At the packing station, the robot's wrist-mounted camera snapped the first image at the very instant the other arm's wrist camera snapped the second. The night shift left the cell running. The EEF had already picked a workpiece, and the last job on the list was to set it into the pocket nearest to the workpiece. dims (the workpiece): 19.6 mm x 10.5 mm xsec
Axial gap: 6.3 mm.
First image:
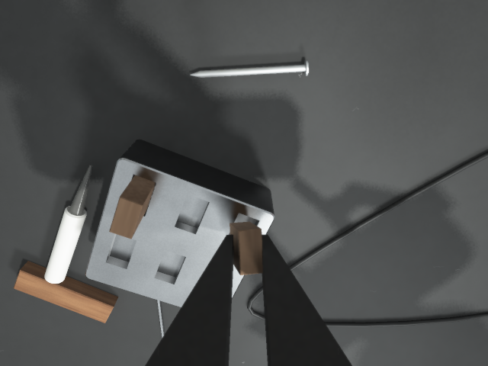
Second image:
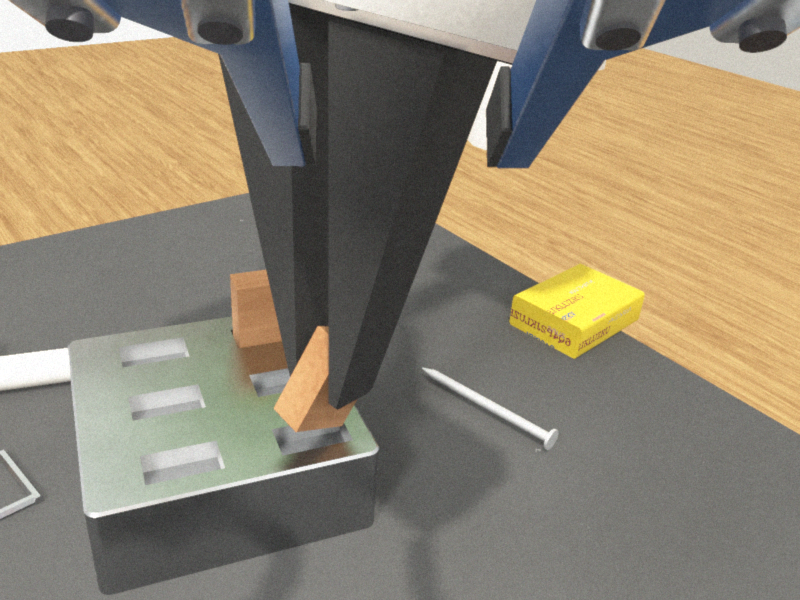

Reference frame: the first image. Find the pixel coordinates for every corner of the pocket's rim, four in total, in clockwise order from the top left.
(238, 212), (259, 220), (244, 251), (223, 244)
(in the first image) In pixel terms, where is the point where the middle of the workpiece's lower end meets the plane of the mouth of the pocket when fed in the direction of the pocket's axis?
(240, 234)
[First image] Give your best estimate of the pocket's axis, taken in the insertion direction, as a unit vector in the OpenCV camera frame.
[0.00, -0.42, 0.91]
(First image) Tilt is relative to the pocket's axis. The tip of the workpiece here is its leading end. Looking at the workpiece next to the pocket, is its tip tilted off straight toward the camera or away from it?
Its tip is tilted off away from the camera.
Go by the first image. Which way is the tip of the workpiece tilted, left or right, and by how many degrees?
Left, 10 degrees
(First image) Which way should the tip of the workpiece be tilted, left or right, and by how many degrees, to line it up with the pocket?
Right, 10 degrees
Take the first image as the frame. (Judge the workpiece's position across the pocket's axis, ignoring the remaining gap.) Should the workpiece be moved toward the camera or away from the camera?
toward the camera
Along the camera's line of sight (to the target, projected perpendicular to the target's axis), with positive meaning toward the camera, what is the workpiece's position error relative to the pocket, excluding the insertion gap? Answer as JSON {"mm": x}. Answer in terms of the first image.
{"mm": -1.1}
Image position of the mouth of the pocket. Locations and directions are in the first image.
(241, 232)
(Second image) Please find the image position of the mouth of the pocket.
(312, 434)
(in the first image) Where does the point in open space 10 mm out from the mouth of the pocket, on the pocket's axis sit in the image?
(241, 243)
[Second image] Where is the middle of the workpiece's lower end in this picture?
(308, 418)
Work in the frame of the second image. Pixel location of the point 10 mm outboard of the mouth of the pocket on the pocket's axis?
(312, 407)
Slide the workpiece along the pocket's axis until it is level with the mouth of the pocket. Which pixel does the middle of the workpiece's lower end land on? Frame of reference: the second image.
(308, 435)
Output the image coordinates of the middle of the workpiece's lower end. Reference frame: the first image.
(240, 241)
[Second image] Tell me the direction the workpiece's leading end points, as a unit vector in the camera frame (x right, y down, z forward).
[-0.47, 0.83, 0.30]
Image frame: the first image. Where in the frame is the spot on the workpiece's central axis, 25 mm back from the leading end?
(249, 250)
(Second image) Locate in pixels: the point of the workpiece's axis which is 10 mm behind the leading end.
(323, 390)
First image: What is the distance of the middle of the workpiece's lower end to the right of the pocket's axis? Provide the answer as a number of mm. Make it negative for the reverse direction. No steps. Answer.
-0.5
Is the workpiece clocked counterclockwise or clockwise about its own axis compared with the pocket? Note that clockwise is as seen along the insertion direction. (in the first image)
counterclockwise
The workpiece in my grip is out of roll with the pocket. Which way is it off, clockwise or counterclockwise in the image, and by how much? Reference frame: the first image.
Counterclockwise, by 23°.
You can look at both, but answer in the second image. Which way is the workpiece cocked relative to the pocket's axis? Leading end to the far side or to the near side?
near side
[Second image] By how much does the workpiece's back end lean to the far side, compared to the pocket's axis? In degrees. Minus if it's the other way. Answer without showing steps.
+8
